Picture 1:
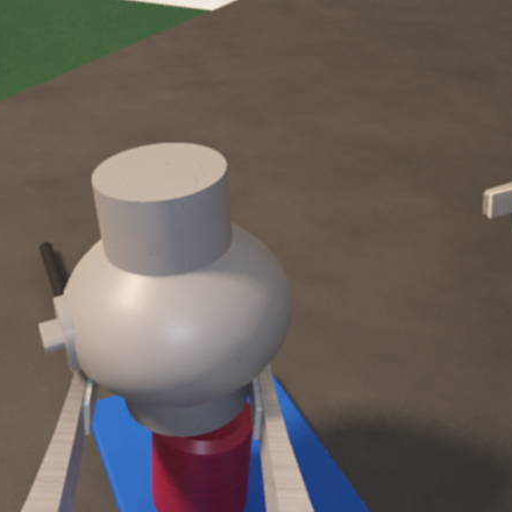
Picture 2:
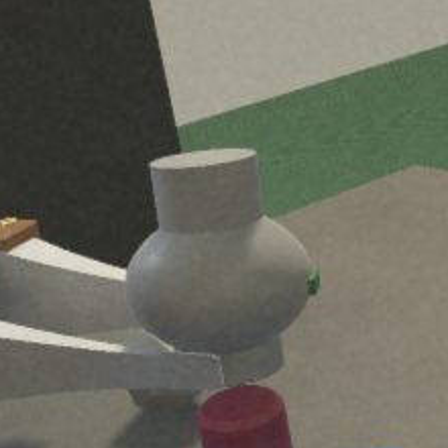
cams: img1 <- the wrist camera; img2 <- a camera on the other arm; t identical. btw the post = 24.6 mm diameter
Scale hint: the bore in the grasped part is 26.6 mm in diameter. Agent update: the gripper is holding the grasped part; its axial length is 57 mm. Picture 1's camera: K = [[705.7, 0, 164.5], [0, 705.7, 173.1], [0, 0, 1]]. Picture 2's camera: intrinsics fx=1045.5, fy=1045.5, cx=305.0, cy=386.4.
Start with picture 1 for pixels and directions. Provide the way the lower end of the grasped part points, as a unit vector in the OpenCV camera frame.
[0.11, 0.90, 0.42]
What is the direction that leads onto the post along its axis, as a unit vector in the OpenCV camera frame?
[-0.01, 0.90, 0.43]
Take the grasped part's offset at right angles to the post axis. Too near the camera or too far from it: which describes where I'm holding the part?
Too near the camera.
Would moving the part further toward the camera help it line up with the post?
No
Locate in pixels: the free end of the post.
(202, 408)
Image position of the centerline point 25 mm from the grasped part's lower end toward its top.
(175, 301)
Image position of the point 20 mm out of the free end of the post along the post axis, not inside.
(205, 341)
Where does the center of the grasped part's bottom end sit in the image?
(186, 389)
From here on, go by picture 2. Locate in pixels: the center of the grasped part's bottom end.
(231, 368)
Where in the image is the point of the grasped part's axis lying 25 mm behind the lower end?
(219, 279)
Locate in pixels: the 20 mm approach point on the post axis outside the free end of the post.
(224, 335)
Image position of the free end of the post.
(238, 402)
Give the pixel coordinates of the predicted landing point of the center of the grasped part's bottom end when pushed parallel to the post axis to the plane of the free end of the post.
(236, 394)
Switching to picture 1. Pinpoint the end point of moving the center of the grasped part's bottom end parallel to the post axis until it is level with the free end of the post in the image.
(185, 416)
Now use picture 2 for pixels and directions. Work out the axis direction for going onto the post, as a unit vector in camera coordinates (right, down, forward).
[0.15, 0.88, 0.45]
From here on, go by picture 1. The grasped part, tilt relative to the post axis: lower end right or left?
right
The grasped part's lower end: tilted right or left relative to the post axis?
right
